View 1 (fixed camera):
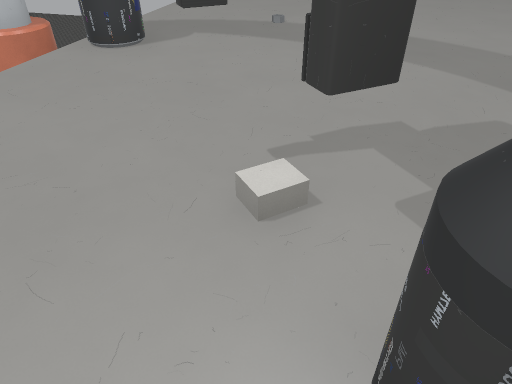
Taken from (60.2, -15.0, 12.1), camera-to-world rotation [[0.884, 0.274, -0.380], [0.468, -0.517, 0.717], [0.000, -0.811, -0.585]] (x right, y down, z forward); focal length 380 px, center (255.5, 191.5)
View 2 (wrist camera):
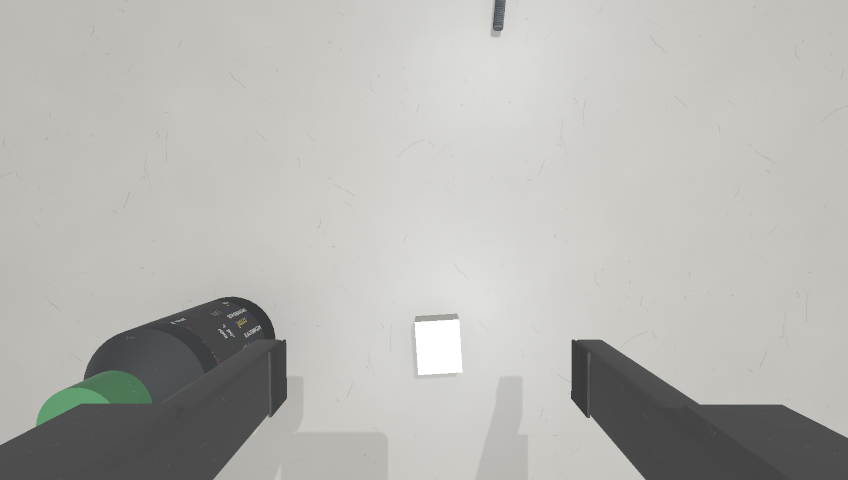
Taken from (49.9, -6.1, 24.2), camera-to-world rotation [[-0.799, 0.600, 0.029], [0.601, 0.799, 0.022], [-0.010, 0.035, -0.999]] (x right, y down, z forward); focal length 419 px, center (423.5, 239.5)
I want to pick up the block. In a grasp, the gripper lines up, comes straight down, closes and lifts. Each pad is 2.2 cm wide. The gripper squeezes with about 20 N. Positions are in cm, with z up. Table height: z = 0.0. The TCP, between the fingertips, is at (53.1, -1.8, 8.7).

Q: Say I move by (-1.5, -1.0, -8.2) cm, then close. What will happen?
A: The fingers miss it, and close on air.
